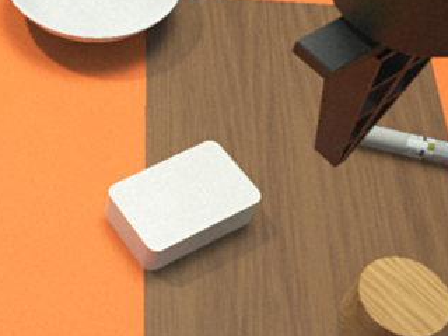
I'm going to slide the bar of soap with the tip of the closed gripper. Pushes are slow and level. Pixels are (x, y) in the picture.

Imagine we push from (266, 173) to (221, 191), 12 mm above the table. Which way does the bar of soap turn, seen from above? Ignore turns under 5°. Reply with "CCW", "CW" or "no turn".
no turn
